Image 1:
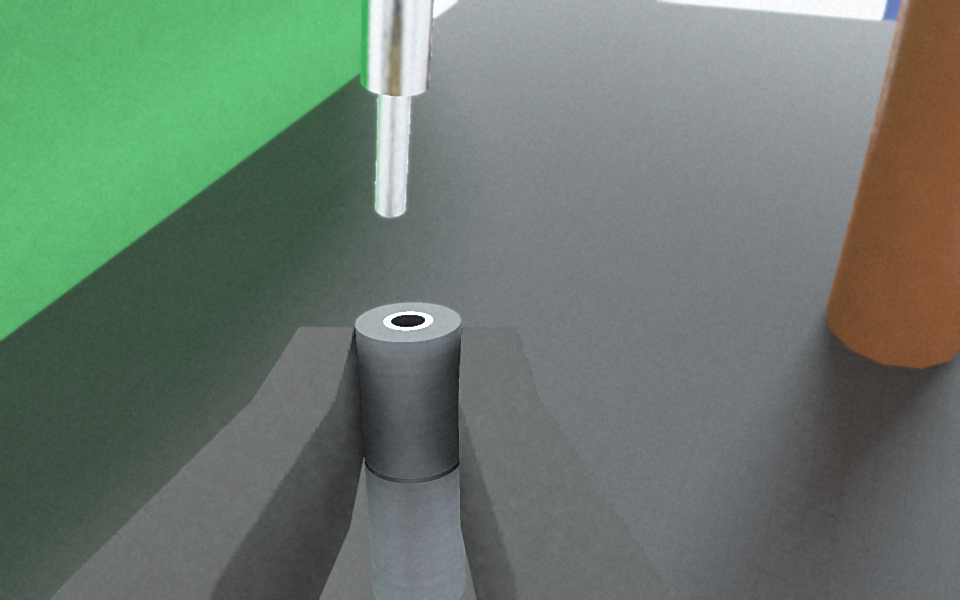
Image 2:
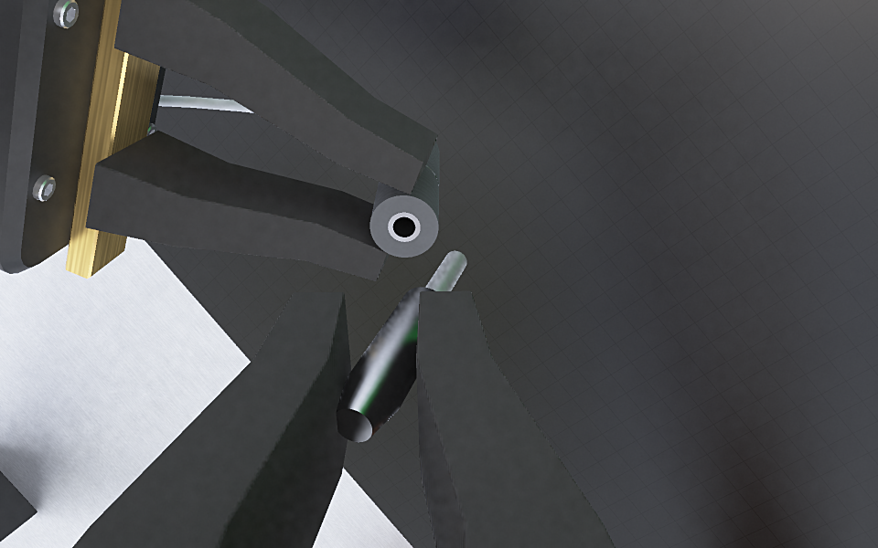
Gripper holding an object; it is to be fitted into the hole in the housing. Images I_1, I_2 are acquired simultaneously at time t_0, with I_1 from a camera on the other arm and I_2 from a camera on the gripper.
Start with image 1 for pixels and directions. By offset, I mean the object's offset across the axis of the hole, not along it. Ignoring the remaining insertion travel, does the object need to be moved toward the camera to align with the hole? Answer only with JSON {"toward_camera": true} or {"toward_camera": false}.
{"toward_camera": true}

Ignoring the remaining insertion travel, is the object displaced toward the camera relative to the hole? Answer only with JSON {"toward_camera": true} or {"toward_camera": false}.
{"toward_camera": false}

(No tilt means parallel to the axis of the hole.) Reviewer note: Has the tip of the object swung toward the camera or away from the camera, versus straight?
The tip has swung 17° away from the camera.

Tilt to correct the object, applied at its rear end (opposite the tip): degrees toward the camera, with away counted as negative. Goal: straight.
-17°

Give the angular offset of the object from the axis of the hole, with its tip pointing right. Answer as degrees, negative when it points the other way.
-4
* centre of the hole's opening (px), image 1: (408, 321)
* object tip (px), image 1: (390, 212)
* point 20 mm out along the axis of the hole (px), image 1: (401, 163)
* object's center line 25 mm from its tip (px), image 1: (397, 23)
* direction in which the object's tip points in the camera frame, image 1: [-0.10, 0.80, 0.59]
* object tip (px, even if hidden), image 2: (457, 259)
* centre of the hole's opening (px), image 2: (404, 227)
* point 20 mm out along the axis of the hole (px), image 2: (398, 277)
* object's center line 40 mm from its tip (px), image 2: (373, 392)
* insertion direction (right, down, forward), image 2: [0.01, -0.48, 0.87]
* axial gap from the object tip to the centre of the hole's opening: 11.6 mm
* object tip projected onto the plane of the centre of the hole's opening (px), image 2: (456, 231)
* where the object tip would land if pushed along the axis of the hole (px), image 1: (394, 294)

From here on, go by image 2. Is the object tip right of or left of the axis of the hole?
right

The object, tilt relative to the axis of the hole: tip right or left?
right
